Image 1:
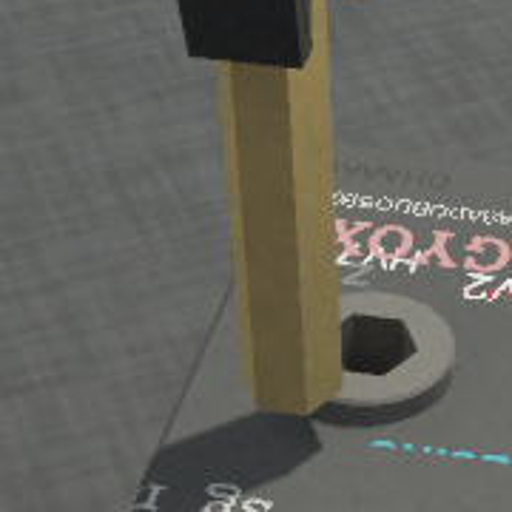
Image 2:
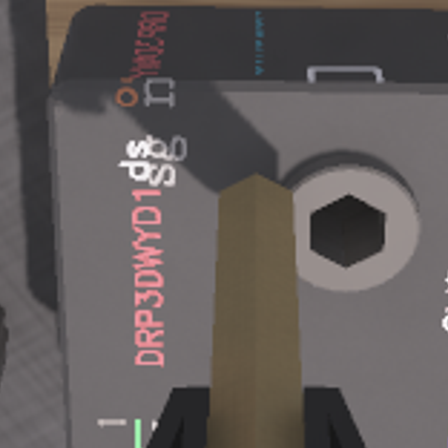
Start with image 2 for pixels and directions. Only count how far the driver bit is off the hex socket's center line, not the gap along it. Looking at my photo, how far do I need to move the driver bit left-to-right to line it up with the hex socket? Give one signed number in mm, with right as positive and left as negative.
+10.4 mm
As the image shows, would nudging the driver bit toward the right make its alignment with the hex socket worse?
No
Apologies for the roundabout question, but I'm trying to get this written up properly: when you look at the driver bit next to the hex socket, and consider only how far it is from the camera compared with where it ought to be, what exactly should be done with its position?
Move it farther from the camera
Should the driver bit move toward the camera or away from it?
away
